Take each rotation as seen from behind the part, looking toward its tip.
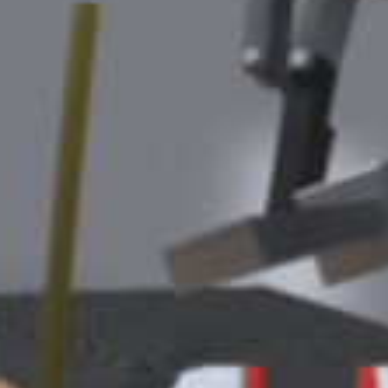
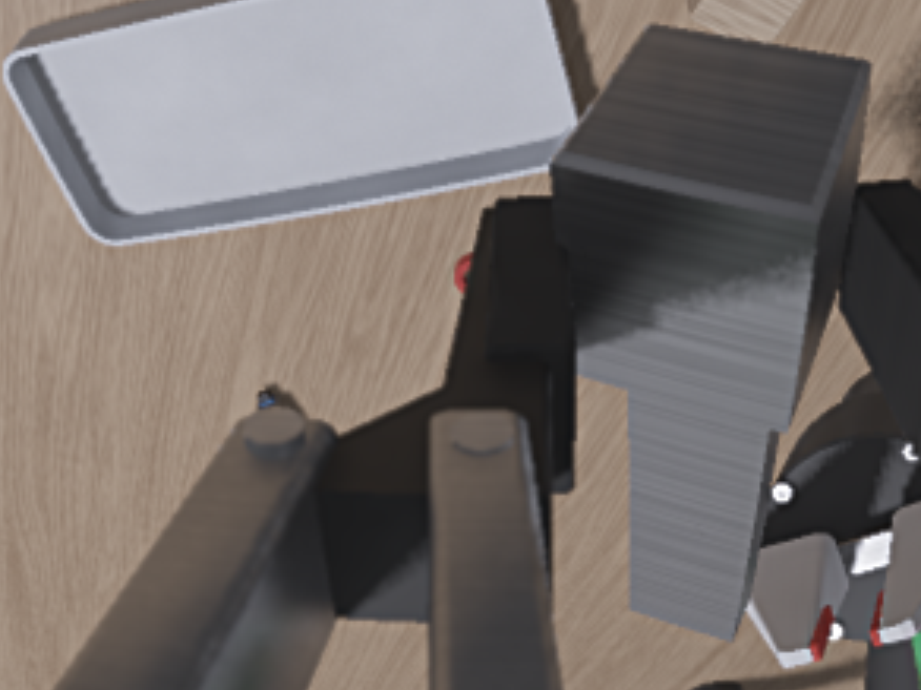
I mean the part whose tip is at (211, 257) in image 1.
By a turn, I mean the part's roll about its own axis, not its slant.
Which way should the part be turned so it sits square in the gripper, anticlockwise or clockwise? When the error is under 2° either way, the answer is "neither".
Anticlockwise
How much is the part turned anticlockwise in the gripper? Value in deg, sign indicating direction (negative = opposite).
-27
